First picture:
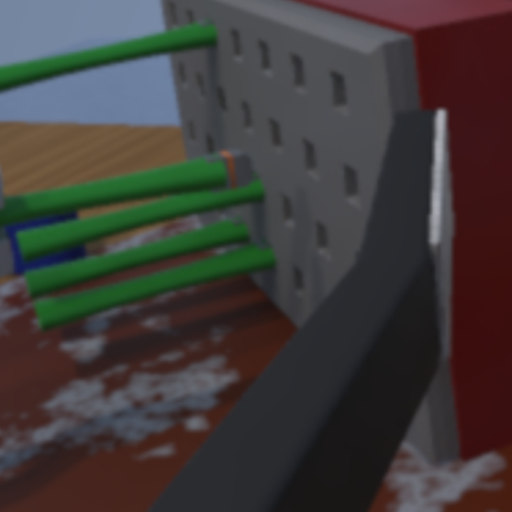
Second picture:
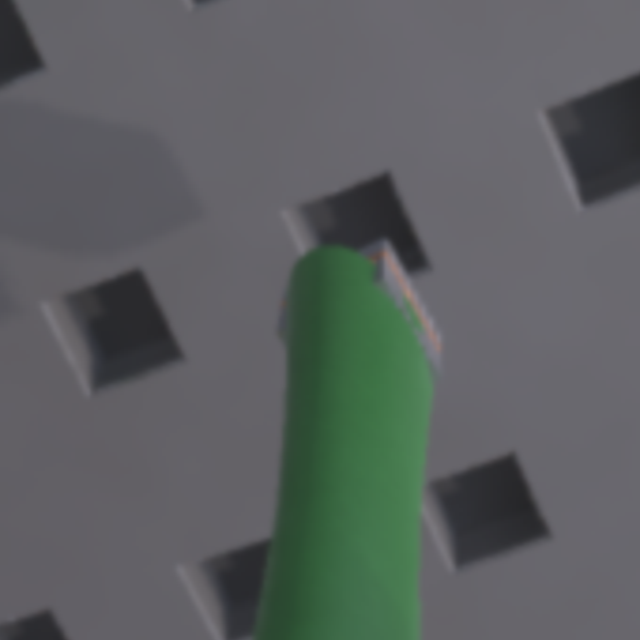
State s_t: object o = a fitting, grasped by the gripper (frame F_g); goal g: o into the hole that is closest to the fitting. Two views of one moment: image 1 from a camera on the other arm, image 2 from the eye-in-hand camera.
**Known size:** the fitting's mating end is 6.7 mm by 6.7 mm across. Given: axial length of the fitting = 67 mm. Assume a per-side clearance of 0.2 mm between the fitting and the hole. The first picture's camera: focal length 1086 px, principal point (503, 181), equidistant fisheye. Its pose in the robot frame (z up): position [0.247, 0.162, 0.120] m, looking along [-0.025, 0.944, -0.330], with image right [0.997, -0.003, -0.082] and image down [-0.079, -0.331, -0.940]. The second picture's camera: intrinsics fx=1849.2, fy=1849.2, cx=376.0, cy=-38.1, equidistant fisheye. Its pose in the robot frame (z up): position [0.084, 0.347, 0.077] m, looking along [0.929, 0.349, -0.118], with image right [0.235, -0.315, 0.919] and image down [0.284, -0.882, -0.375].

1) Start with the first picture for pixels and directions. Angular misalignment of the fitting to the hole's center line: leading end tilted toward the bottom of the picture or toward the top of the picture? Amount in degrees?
4° down
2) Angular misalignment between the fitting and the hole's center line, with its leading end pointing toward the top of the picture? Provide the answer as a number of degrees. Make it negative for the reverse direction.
-4
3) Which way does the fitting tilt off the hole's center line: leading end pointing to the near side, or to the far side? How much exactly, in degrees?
1° to the near side
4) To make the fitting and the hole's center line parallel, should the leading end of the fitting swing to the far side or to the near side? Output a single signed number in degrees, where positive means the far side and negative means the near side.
1
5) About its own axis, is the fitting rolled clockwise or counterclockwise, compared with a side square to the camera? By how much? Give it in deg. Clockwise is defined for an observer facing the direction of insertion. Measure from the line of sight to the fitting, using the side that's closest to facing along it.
Hard to tell from this view: somewhere between 39° clockwise and 1° counterclockwise. A closer look or another angle would help.
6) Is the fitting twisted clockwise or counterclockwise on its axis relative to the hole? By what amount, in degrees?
6° counterclockwise
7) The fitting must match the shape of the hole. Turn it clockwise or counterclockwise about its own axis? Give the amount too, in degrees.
6° clockwise
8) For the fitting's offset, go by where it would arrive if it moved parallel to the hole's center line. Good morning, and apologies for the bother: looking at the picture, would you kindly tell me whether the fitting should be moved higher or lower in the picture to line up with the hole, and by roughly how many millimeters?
Lower, by 1.3 mm
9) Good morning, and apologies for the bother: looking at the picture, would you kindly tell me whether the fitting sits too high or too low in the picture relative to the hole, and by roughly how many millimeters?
Too high, by 1.3 mm
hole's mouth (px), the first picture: (309, 158)
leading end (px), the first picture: (249, 166)
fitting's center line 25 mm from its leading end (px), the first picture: (129, 188)
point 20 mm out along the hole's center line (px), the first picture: (218, 180)
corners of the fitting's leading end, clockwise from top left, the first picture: (244, 152), (250, 155), (254, 180), (247, 176)
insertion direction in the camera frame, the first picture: [0.86, -0.23, 0.45]
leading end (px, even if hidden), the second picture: (362, 302)
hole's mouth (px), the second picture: (357, 240)
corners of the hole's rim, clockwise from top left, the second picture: (286, 212), (386, 174), (428, 268), (329, 305)
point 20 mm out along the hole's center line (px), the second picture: (338, 363)
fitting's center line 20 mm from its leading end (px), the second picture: (354, 433)
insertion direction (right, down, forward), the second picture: [0.04, -0.20, 0.98]
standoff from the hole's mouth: 13.0 mm
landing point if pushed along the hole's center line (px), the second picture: (372, 228)
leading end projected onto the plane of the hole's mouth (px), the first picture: (308, 151)
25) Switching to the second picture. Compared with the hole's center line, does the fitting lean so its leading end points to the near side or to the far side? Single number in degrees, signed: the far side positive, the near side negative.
4
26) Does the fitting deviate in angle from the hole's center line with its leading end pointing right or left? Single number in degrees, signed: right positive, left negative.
-1
